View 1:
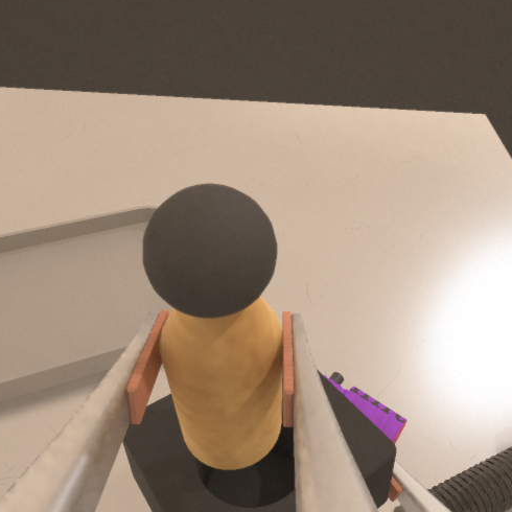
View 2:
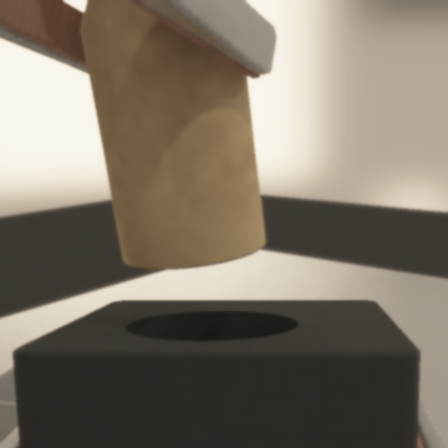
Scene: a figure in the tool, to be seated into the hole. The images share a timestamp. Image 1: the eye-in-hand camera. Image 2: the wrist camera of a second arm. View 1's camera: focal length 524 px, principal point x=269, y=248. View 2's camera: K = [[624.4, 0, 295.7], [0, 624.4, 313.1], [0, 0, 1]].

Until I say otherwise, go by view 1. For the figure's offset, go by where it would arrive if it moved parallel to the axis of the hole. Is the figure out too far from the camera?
Yes
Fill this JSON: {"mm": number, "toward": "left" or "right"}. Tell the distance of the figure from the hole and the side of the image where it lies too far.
{"mm": 4, "toward": "left"}
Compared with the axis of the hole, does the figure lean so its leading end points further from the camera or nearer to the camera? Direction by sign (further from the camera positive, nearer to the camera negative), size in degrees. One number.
+11
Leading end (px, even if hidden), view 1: x=231, y=420
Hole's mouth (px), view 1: x=252, y=452
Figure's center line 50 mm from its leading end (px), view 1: x=216, y=294
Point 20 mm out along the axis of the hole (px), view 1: x=248, y=402
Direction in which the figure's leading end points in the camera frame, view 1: [0.01, 0.70, 0.72]
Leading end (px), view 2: x=195, y=251
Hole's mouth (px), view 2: x=213, y=324
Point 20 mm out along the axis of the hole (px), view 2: x=210, y=206
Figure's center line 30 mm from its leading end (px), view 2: x=168, y=68
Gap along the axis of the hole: 12 mm
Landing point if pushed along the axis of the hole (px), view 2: x=197, y=320
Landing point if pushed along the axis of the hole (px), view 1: x=235, y=450
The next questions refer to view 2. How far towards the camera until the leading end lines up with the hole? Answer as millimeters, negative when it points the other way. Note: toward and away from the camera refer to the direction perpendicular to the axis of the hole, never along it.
+4
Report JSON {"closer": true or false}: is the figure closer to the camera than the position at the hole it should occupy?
{"closer": false}
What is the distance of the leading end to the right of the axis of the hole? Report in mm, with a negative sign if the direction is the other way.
-3
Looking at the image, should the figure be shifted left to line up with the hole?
No
